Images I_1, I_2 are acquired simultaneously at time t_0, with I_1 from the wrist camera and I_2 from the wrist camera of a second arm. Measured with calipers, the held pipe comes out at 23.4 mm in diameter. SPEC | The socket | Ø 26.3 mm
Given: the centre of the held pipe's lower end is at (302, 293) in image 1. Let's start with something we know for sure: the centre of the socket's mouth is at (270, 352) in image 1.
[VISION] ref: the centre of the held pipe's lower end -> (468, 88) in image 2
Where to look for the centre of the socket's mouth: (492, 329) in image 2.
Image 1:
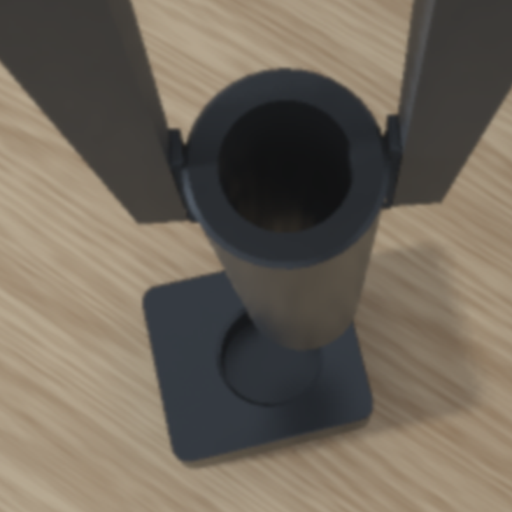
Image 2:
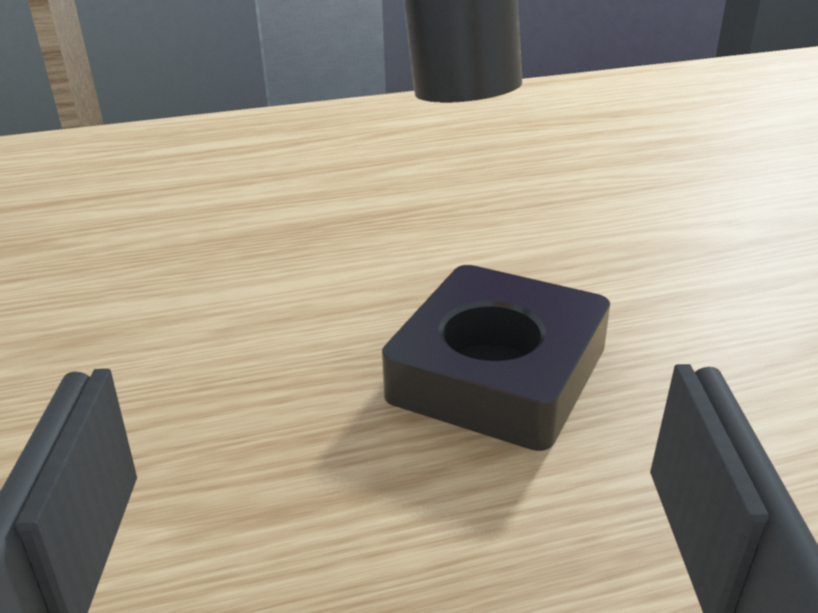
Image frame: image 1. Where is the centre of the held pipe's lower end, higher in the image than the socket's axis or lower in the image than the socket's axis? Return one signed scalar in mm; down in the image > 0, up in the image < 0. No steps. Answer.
+2

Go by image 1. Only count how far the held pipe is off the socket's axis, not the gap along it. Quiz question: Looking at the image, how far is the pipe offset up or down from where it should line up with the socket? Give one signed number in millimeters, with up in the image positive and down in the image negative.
-2 mm

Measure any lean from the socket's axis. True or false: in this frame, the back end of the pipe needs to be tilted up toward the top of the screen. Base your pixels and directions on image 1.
True

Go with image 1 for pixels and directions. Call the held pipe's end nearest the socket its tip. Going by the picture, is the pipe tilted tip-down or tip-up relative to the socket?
tip-up
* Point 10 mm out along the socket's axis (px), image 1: (268, 344)
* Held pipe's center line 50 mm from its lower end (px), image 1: (297, 252)
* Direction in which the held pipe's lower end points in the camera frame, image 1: [-0.05, 0.15, 0.99]
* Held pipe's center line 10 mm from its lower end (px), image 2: (463, 40)
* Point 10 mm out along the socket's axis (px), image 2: (493, 297)
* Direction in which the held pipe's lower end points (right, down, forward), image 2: [0.12, 0.88, 0.46]
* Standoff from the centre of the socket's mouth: 68 mm
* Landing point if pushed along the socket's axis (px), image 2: (463, 342)
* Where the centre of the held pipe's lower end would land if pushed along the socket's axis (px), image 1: (306, 361)

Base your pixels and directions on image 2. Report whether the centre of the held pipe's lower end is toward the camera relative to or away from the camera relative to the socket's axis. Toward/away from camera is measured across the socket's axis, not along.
Toward

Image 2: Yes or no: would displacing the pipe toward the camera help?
No
